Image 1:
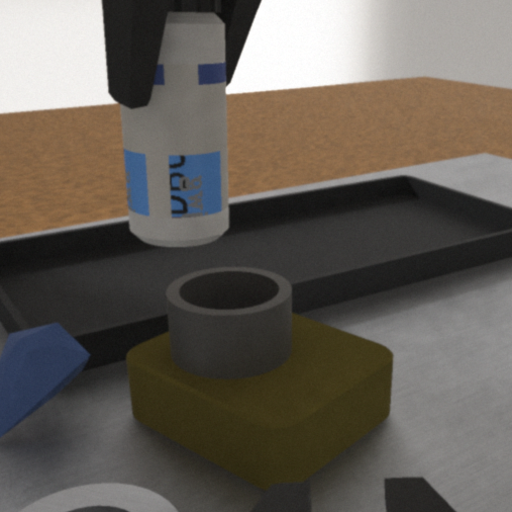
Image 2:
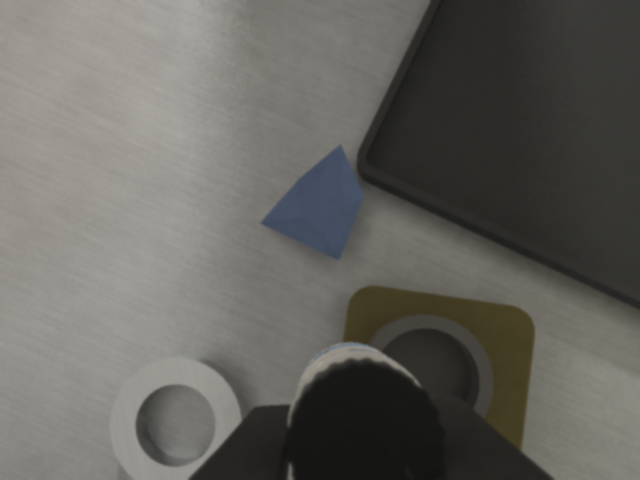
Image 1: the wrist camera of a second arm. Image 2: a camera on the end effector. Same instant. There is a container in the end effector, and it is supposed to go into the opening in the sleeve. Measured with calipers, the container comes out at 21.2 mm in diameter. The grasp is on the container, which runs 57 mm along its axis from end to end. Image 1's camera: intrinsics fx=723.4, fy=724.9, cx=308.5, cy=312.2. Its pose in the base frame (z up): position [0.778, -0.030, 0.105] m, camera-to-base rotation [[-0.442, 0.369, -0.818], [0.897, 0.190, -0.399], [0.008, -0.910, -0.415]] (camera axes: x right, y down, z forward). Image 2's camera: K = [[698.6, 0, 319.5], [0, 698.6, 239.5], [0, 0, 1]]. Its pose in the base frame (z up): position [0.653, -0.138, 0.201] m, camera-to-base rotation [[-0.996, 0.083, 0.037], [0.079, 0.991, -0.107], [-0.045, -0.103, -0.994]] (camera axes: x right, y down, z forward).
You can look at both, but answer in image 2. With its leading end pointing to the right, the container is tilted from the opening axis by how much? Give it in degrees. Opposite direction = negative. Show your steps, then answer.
Leading end at (350, 393)
50 mm back along its center line: (362, 434)
If it were straight, that would be at (349, 436)
The difference has a component of 13.4 px to the right
At about 7.39 px/mm, that's 13.4 / 7.39 = 1.8 mm
Its tail end leans asin(1.8 / 50) = 2° that way, so its leading end points to the left
Answer: -2
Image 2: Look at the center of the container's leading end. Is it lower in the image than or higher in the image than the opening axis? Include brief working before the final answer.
Leading end at (350, 393), opening at (426, 381)
Gap along the axis ≈ 19.1 mm
Pushed straight in, it lands at (350, 384)
Its miss has a component of 2.9 px toward the bottom of the picture
Scale that way ≈ 4.35 px/mm
Offset = 2.9 / 4.35 = 0.7 mm
Answer: lower
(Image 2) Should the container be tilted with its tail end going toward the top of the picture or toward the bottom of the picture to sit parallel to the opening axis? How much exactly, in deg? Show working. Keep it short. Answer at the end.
Leading end at (350, 393)
50 mm back along its center line: (362, 434)
If it were straight, that would be at (349, 436)
The difference has a component of 2.0 px toward the top of the picture
At about 7.55 px/mm, that's 2.0 / 7.55 = 0.3 mm
Its tail end leans asin(0.3 / 50) = 0° that way
Answer: 0 deg
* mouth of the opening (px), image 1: (229, 289)
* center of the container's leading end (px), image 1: (180, 235)
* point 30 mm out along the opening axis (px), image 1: (224, 169)
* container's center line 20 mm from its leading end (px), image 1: (175, 142)
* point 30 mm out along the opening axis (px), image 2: (442, 397)
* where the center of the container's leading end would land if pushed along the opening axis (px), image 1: (185, 315)
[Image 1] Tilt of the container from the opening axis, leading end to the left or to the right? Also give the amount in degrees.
1 deg left
